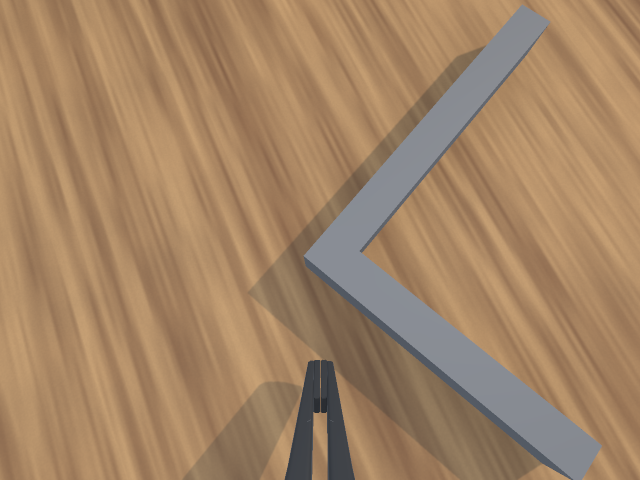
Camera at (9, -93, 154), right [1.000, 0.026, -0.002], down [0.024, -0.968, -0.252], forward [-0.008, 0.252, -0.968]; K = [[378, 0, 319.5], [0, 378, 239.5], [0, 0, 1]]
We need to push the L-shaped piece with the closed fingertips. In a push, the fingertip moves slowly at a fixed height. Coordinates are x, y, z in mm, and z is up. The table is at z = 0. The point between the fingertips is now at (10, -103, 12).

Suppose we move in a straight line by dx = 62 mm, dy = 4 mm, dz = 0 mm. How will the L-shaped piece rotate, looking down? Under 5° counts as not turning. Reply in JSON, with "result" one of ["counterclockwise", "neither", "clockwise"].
{"result": "counterclockwise"}

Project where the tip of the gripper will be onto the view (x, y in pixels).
(494, 360)
